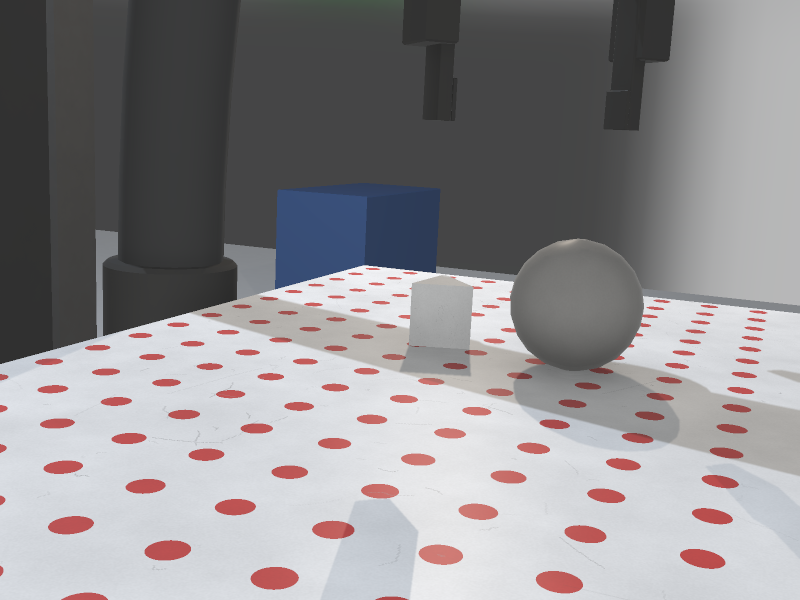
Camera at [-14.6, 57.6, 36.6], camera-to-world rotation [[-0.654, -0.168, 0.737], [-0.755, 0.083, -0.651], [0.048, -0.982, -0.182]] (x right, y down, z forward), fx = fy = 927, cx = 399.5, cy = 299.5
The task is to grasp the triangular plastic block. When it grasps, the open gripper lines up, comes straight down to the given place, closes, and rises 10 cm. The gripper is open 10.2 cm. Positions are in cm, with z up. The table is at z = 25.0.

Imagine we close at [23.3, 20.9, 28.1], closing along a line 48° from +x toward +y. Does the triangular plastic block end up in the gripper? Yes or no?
Yes
